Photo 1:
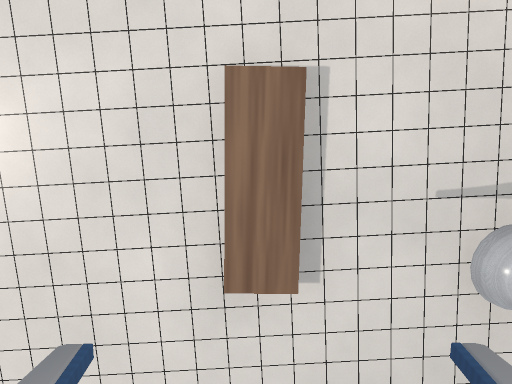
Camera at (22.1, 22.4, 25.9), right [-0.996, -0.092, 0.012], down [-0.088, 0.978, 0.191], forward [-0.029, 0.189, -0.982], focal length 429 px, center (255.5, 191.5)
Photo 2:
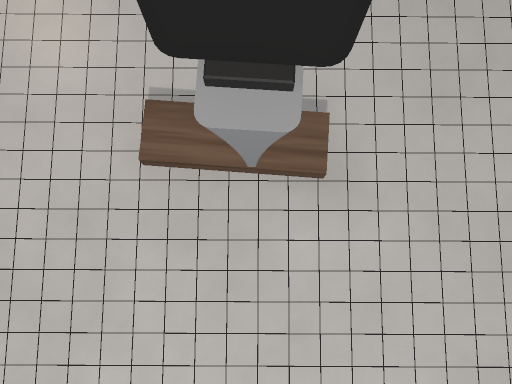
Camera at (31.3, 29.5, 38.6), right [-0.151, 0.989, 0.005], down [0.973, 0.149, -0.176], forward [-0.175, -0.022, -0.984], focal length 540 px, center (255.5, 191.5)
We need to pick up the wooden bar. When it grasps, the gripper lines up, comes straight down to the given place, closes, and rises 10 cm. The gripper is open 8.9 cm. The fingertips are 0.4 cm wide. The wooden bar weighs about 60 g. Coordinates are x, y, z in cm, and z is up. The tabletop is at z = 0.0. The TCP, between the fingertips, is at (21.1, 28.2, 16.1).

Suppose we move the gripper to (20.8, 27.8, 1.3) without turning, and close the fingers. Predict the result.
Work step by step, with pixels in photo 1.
Open fingertips: (189, 204) and (341, 204)
Their height above the table: 1.3 cm
Way in: clear.
The fingers overlap it by 0.4 cm from their tips.
Width at the pads: 4.4 cm
Once gripped, the pads press on it head-on.
Weight: about 60 g
Center of mass: (262, 183), 1.2 cm horizontally from the middle of where it's gripped
The pads can hold that.
Answer: It's held firmly, and lifts cleanly.

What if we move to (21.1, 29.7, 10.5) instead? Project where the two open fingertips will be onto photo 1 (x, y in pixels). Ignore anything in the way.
(145, 303) and (377, 303)

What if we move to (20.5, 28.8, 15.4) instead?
(122, 356) and (452, 356)
